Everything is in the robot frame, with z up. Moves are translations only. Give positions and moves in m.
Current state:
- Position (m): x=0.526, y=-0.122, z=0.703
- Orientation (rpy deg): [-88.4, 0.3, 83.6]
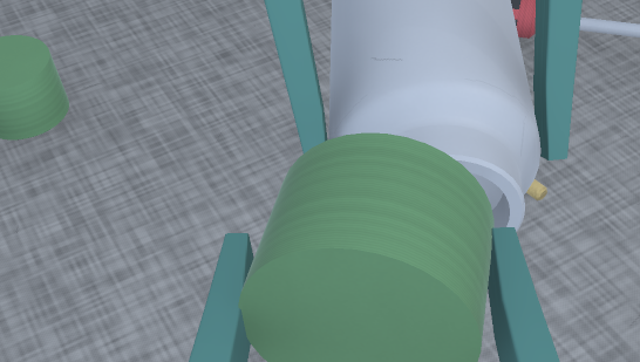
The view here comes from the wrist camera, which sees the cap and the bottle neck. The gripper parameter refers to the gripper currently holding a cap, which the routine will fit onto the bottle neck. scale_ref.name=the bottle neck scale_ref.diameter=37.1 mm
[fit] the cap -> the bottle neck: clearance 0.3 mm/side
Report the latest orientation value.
[-88.4, 0.3, 83.6]
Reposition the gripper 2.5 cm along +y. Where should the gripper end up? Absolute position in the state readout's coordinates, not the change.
x=0.526, y=-0.097, z=0.703
